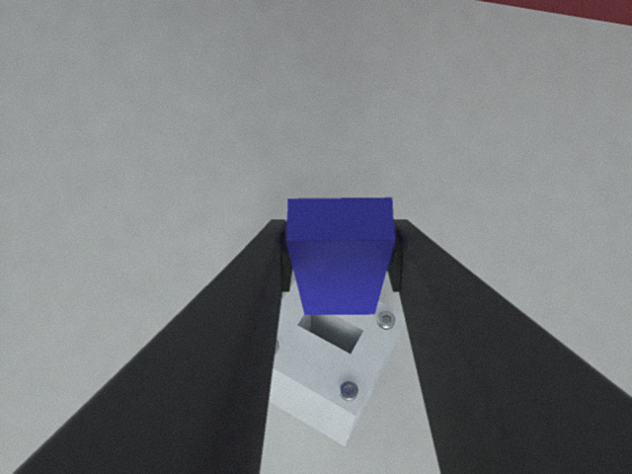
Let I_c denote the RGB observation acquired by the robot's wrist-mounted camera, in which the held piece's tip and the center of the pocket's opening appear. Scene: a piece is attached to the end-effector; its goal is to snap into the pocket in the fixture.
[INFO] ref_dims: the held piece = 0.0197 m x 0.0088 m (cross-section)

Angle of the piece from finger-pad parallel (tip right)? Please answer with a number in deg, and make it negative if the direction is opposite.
+1.5
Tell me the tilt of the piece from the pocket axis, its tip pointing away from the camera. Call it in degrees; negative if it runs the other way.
+9.4
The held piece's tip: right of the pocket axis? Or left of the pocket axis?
right
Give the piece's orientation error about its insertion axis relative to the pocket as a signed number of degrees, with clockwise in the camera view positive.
-29.3°
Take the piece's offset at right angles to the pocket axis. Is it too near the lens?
Yes
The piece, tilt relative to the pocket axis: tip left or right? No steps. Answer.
right
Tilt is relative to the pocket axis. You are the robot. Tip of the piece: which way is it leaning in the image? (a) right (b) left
a
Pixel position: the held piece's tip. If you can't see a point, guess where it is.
[339, 299]
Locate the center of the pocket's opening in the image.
[330, 327]
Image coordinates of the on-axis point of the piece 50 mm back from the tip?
[340, 227]
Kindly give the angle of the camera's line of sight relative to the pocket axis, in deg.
22.0°
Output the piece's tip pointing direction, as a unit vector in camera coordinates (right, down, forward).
[0.03, 0.38, 0.92]
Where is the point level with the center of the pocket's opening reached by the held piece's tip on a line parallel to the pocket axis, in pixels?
[334, 338]
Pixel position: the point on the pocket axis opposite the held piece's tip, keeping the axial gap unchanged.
[334, 287]
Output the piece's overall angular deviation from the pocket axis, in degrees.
9.6°
